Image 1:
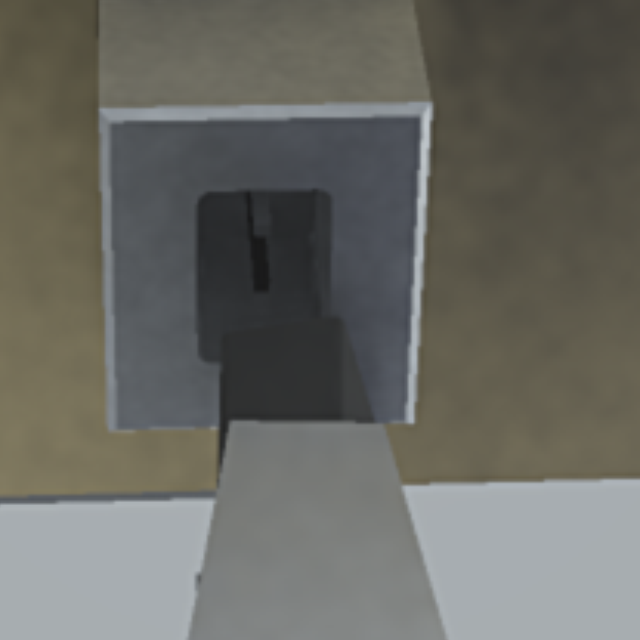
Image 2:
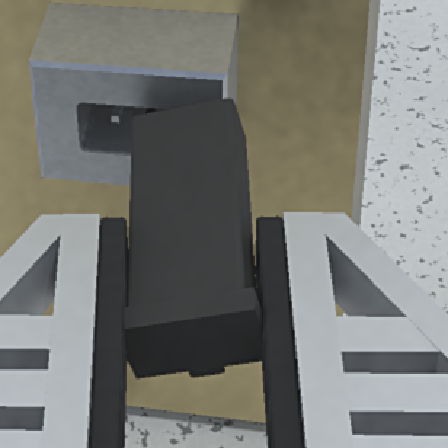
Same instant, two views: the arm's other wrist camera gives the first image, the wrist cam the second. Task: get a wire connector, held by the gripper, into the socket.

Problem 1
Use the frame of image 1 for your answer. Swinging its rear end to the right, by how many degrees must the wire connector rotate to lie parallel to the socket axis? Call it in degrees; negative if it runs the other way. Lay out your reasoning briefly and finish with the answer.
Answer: Tip at [303, 389]
10 mm back along its center line: [303, 564]
If it were straight, that would be at [318, 540]
The difference has a component of 17.3 px to the left
At about 24.07 px/mm, that's 17.3 / 24.07 = 0.7 mm
Its rear end leans asin(0.7 / 10) = 4° that way, so its tip points to the right
Final answer: 4
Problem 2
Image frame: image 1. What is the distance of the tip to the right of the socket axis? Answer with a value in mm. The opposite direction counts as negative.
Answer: 1.2
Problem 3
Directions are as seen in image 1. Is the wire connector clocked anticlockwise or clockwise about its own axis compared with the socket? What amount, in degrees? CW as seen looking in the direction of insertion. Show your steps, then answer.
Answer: Across its tip, its midline runs from [242, 398] to [363, 379]
Matched to the socket, that would run from [240, 388] to [365, 390]
So it's rolled about 14° anticlockwise
Final answer: 14° anticlockwise
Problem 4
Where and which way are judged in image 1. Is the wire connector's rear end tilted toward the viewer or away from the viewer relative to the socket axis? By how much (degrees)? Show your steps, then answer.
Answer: If it were straight, the wire connector would be seen about 39° from end-on
It's seen about 47° from end-on
Its rear end leans 47 - 39 = 8° away from the viewer, so its tip points toward the viewer
Final answer: 8° away
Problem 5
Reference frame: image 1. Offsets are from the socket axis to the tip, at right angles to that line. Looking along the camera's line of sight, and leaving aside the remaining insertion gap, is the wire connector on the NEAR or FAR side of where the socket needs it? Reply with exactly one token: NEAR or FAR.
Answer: FAR
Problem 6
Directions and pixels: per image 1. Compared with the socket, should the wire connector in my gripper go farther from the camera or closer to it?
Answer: It should go closer to the camera.
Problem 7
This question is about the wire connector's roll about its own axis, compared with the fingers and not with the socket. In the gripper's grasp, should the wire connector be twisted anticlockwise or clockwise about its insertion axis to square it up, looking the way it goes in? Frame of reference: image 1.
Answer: Clockwise
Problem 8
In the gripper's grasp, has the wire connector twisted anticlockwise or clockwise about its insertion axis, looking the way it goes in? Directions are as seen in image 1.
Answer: Anticlockwise
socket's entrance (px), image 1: [263, 278]
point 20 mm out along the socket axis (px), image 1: [291, 596]
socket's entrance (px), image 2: [128, 131]
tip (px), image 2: [189, 127]
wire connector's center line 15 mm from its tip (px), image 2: [191, 258]
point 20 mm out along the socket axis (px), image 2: [87, 296]
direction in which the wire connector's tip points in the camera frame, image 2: [0.08, -0.64, 0.76]
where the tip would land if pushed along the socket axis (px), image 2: [190, 120]
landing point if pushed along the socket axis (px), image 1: [301, 376]
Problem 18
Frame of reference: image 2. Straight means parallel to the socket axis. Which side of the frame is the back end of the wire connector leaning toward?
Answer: Right
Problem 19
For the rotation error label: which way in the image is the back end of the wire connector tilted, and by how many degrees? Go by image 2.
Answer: Right, 8°
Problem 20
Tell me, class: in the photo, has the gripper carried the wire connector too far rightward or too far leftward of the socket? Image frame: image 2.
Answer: It has carried it too far rightward.
